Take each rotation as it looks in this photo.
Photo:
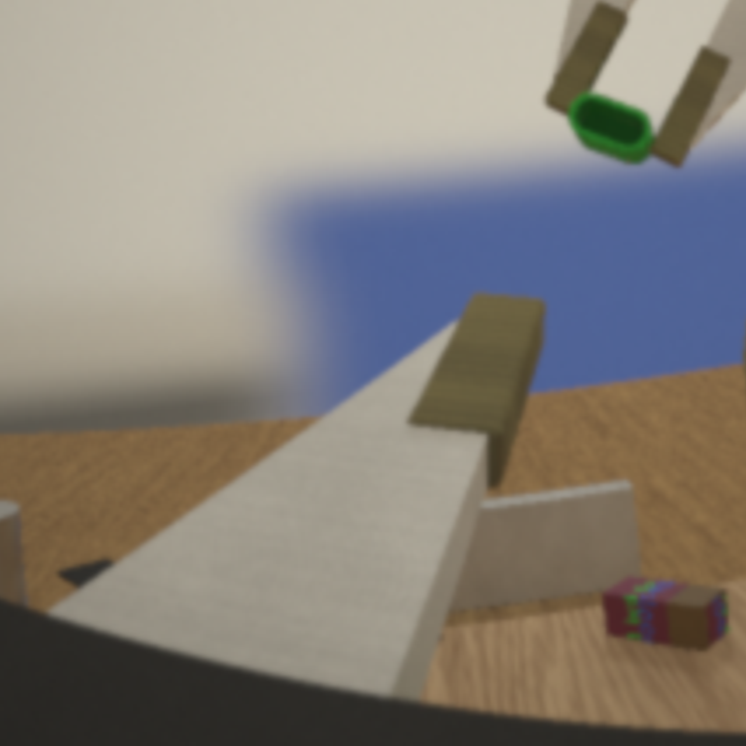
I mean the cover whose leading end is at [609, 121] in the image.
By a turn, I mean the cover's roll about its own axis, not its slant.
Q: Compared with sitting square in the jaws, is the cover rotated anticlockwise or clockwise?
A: Anticlockwise
